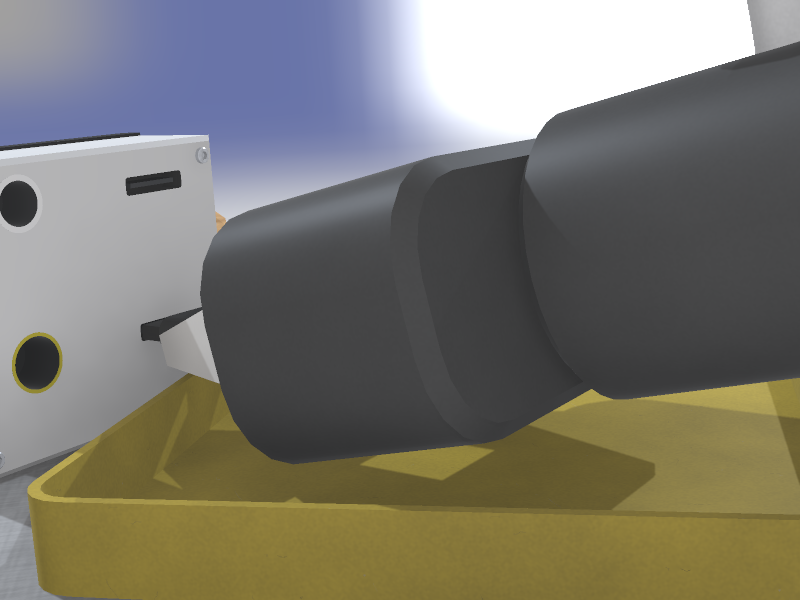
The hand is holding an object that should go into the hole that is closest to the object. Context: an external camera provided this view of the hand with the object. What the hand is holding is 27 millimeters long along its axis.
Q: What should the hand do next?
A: It's lined up and straight, so guide it straight in.

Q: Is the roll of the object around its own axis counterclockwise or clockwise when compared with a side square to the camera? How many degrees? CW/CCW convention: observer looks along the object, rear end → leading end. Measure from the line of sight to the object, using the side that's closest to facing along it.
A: Counterclockwise, 17°

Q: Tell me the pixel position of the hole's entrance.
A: [168, 325]

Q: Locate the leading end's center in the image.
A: [168, 325]

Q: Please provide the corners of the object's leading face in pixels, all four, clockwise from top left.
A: [141, 325], [192, 310], [194, 324], [142, 339]

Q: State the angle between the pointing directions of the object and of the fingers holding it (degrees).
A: 14°

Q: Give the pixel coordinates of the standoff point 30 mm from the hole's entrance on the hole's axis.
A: [246, 334]

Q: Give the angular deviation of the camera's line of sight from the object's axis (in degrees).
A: 44°

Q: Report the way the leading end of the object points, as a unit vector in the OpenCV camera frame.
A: [-0.82, -0.07, 0.57]

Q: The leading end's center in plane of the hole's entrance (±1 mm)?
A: Yes

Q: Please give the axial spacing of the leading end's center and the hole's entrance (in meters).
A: 0.000 m

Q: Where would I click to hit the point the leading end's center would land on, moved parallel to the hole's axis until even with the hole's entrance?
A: [167, 325]
